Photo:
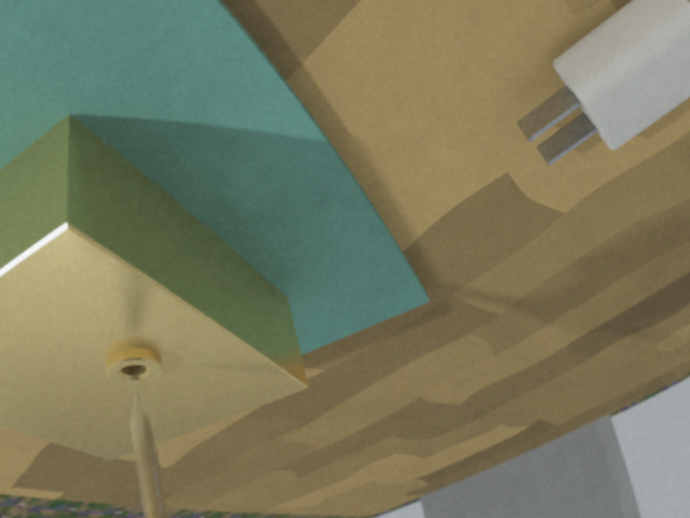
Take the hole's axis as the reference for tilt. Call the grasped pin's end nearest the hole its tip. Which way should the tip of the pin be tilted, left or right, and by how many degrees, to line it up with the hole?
Right, 3.7 degrees

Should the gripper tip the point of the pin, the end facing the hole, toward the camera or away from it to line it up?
Away from it
